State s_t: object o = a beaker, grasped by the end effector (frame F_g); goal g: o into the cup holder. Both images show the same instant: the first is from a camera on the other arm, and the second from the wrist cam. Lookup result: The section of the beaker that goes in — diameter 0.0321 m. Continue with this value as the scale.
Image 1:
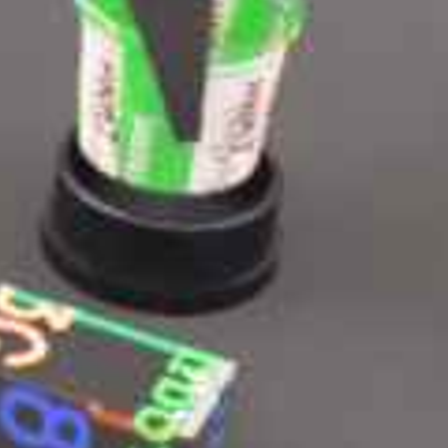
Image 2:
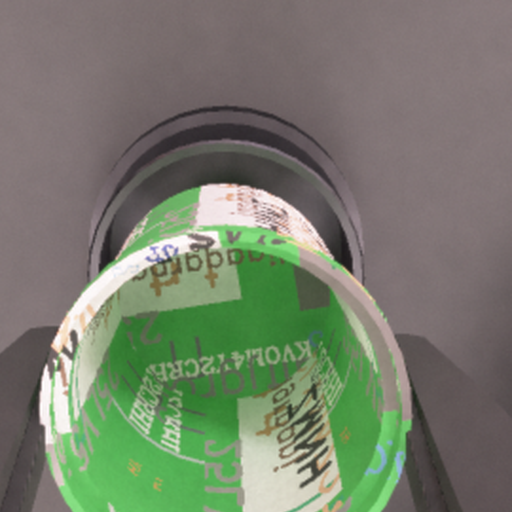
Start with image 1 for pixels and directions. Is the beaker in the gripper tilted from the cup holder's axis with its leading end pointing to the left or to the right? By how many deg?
0°
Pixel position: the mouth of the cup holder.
[171, 162]
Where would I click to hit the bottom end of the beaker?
[169, 143]
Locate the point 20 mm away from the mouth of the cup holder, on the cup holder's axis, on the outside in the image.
[184, 65]
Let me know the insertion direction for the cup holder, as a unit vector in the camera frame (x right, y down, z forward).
[-0.14, 0.81, 0.57]
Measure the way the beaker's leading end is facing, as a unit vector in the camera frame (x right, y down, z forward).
[-0.14, 0.81, 0.57]
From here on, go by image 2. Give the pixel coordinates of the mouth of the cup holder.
[225, 277]
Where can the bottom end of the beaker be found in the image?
[224, 294]
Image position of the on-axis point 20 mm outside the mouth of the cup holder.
[225, 342]
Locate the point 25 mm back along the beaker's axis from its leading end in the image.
[224, 388]
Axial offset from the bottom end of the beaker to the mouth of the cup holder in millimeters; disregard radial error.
3.9 mm
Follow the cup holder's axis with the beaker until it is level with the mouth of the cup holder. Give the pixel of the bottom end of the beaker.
[224, 283]
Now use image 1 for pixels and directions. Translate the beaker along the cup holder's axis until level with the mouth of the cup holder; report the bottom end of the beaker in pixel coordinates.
[166, 161]
